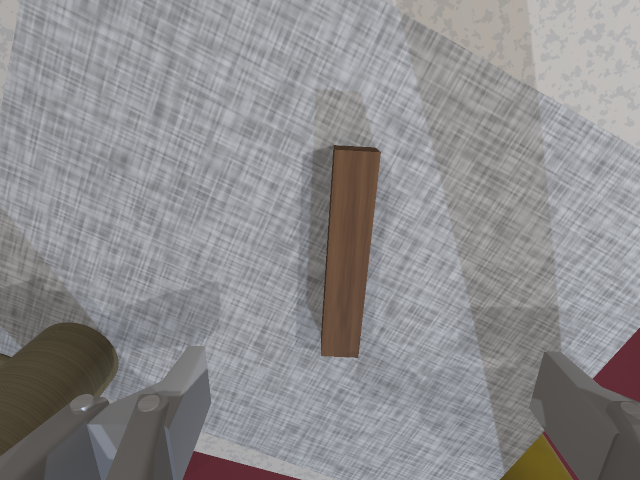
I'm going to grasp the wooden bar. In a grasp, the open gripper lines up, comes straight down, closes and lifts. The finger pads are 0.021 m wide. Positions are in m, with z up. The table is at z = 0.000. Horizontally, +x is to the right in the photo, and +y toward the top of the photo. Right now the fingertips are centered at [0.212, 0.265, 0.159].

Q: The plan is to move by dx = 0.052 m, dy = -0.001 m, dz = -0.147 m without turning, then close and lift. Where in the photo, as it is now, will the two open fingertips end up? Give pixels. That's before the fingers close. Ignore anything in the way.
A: [348, 225] and [496, 227]

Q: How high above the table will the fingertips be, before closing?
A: 0.012 m

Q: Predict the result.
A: A finger hits the wooden bar on the way in.

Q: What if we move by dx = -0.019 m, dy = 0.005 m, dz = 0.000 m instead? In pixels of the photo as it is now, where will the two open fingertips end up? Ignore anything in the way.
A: [143, 361] and [476, 366]

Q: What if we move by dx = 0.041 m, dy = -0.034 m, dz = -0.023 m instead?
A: [338, 404] and [591, 408]

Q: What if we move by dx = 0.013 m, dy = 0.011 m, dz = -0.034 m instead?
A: [264, 290] and [527, 294]

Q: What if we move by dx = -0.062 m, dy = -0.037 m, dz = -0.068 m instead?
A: [130, 342] and [326, 345]
